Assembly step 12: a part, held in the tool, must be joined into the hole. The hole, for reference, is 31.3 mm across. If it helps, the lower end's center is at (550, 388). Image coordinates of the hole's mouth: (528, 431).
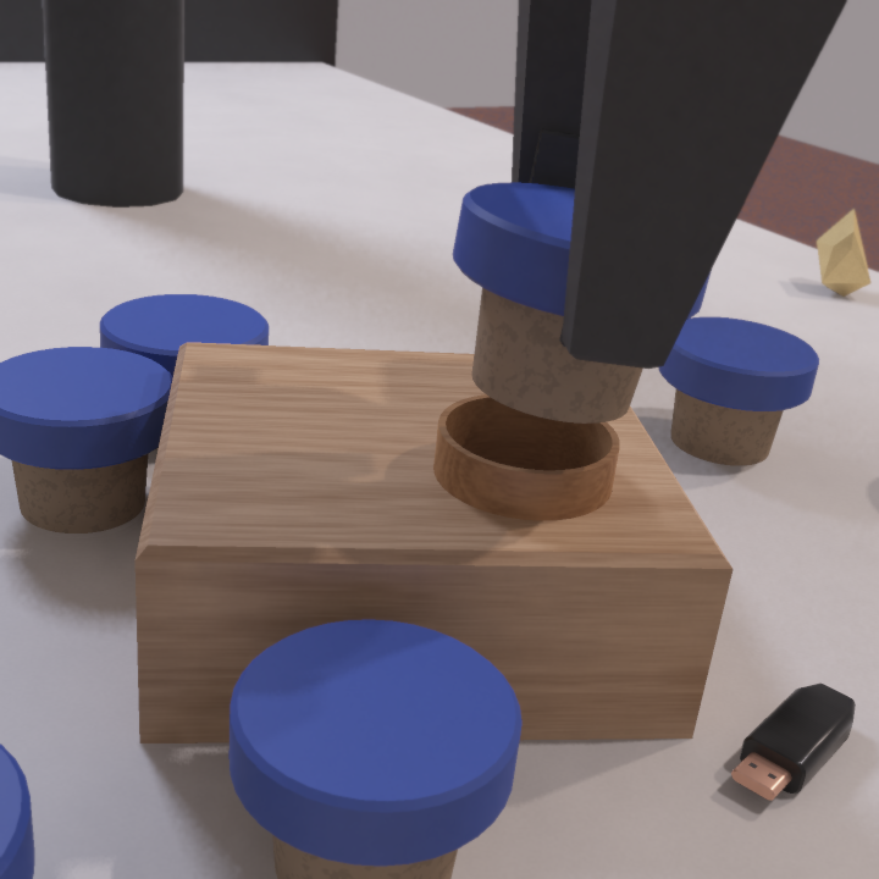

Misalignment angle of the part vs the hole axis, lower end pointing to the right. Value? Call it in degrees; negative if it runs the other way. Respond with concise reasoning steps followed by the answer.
Lower end at (550, 388)
10 mm back along its center line: (562, 335)
If it were straight, that would be at (558, 335)
The difference has a component of 4.5 px to the right
At about 5.82 px/mm, that's 4.5 / 5.82 = 0.8 mm
Its upper end leans asin(0.8 / 10) = 5° that way, so its lower end points to the left
=> -5
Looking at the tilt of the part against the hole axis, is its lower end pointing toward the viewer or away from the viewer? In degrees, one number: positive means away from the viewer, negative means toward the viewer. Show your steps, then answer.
If it were straight, the part would be seen about 67° from end-on
It's seen about 69° from end-on
Its upper end leans 69 - 67 = 2° away from the viewer, so its lower end points toward the viewer
=> -2
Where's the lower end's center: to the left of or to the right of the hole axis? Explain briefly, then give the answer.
Lower end at (550, 388), hole at (528, 431)
Gap along the axis ≈ 12.1 mm
Pushed straight in, it lands at (541, 450)
Its miss has a component of 15.1 px to the right
Scale that way ≈ 5.47 px/mm
Offset = 15.1 / 5.47 = 2.8 mm
=> right
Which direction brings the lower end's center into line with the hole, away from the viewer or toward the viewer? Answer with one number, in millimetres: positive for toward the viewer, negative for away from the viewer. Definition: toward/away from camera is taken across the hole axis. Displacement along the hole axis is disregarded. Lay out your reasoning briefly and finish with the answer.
Lower end at (550, 388), hole at (528, 431)
Gap along the axis ≈ 12.1 mm
Pushed straight in, it lands at (541, 450)
Its miss has a component of 17.1 px toward the viewer
Scale that way ≈ 2.34 px/mm
Offset = 17.1 / 2.34 = 7.3 mm
=> -7.3
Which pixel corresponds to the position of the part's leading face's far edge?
(553, 362)
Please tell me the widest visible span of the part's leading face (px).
160 px
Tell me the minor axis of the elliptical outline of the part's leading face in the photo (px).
56 px
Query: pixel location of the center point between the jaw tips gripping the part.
(574, 303)
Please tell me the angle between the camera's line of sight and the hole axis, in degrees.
65 degrees
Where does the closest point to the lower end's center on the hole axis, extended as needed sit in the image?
(537, 371)
